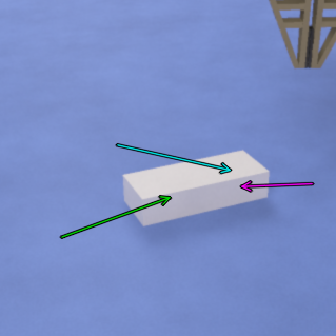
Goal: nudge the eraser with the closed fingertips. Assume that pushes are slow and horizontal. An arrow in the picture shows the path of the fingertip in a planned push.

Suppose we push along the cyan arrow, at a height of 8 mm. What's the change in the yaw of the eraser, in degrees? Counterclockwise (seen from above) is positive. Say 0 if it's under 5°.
-18
